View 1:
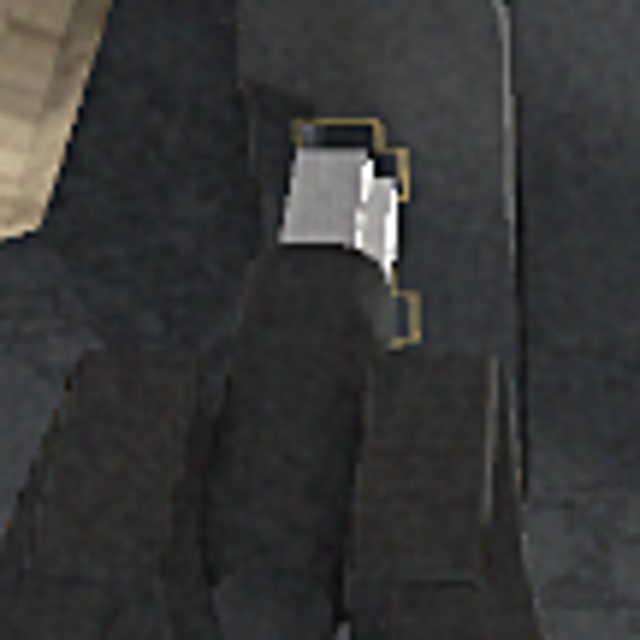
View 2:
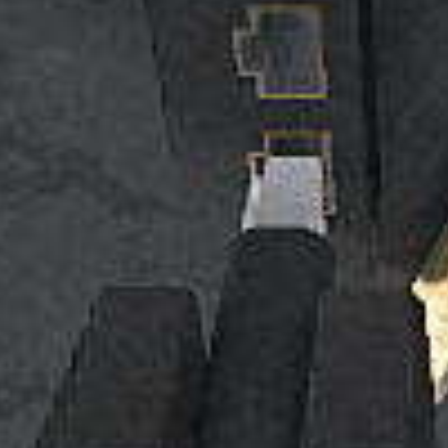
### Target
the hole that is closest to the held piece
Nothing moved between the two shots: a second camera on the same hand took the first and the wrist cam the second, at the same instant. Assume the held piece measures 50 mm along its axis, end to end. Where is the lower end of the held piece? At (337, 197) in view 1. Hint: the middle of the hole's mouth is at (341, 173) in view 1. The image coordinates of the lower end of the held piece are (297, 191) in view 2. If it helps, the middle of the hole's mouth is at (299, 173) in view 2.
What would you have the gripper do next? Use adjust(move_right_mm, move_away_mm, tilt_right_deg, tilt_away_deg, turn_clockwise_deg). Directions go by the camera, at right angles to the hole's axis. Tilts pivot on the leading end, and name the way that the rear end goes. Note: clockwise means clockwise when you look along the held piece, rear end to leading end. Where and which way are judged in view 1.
adjust(0.0, 0.0, 0, 0, 0)
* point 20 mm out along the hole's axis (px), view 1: (320, 315)
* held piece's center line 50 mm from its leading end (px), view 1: (274, 614)
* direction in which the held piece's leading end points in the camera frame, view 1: [0.02, -0.67, 0.75]
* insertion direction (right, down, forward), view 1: [0.02, -0.66, 0.75]
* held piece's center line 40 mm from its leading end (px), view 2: (261, 429)
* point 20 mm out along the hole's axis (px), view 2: (284, 279)
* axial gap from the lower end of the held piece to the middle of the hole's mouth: 3.6 mm
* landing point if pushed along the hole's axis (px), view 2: (300, 174)
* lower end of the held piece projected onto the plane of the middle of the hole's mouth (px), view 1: (341, 173)
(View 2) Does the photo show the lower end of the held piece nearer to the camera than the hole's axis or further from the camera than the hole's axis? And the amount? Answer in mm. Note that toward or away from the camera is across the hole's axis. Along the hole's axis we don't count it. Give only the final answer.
0.0 mm
